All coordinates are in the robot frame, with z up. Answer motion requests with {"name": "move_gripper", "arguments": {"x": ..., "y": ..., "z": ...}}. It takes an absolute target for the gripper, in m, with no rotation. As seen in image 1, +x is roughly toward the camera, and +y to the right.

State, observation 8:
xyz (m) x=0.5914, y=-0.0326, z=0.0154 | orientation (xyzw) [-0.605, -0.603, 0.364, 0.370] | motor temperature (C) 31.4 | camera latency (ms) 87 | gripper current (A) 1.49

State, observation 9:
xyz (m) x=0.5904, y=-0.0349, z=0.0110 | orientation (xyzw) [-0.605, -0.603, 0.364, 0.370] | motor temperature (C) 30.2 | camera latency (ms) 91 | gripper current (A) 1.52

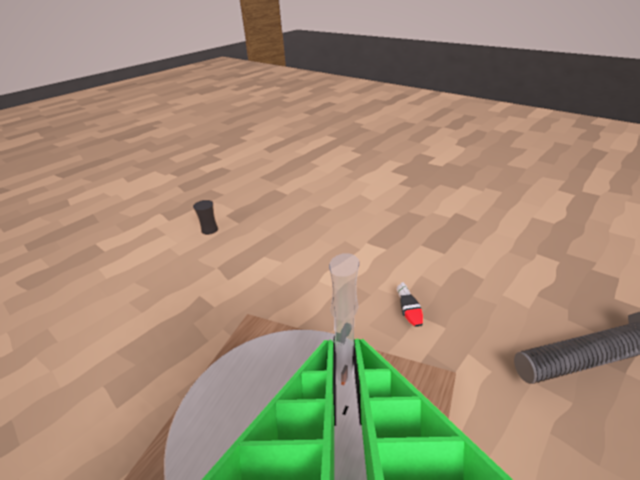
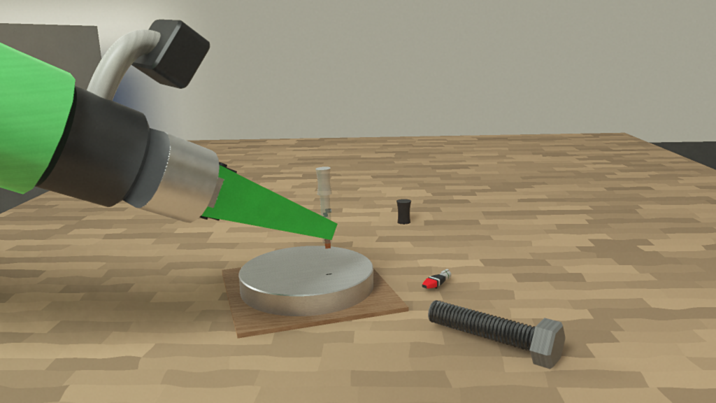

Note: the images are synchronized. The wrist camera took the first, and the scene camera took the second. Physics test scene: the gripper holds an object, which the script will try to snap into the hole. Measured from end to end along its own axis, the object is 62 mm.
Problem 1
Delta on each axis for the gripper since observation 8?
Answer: x=-0.0010, y=-0.0023, z=-0.0044
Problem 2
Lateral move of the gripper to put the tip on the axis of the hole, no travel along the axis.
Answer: {"name": "move_gripper", "arguments": {"x": 0.5904, "y": -0.0349, "z": 0.0110}}
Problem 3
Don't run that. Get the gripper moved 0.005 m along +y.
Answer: {"name": "move_gripper", "arguments": {"x": 0.5904, "y": -0.0299, "z": 0.0110}}
